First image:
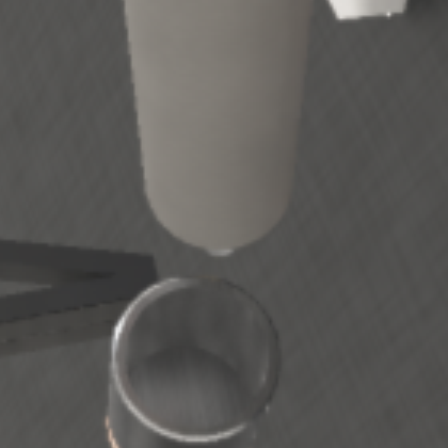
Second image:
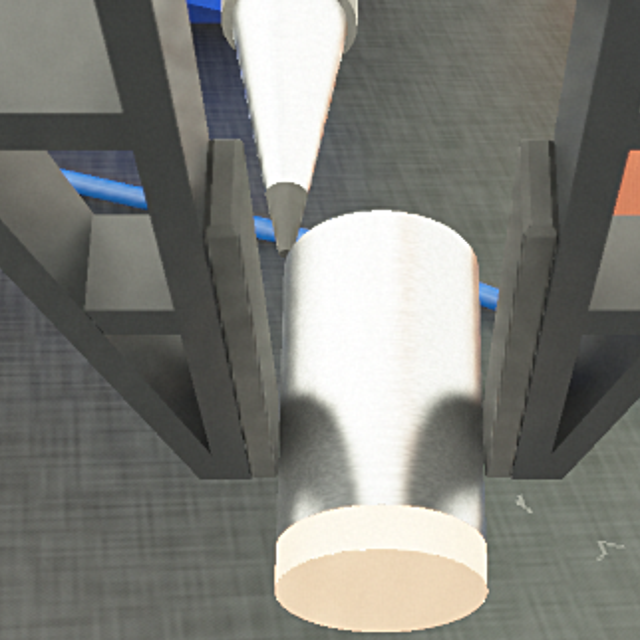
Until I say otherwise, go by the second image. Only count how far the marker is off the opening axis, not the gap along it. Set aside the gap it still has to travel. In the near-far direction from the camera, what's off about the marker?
It's too far from the camera.

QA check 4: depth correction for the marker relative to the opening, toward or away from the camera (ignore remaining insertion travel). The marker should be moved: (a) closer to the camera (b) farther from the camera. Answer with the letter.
a

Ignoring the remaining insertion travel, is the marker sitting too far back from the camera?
Yes.

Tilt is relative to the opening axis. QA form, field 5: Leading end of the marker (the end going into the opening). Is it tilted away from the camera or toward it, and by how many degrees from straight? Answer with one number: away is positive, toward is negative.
4°

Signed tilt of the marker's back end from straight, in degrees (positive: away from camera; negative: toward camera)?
-4°

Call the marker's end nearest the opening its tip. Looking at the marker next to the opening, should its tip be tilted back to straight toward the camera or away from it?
Its tip should be tilted back toward the camera.

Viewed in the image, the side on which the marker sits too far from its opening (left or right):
Left
